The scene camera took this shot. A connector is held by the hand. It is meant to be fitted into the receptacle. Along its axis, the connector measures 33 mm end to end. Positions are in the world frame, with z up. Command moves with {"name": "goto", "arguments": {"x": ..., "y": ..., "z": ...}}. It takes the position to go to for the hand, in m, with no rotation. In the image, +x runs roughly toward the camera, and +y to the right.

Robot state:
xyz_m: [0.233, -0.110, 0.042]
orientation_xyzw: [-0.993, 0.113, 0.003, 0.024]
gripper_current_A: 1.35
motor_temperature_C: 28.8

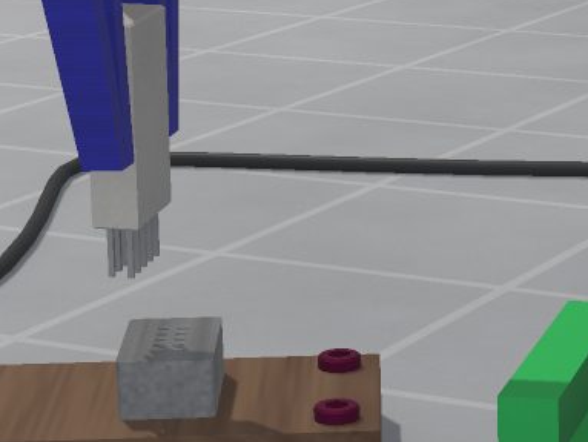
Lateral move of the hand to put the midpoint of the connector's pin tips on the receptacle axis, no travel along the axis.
{"name": "goto", "arguments": {"x": 0.232, "y": -0.106, "z": 0.042}}
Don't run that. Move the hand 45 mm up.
{"name": "goto", "arguments": {"x": 0.233, "y": -0.110, "z": 0.087}}
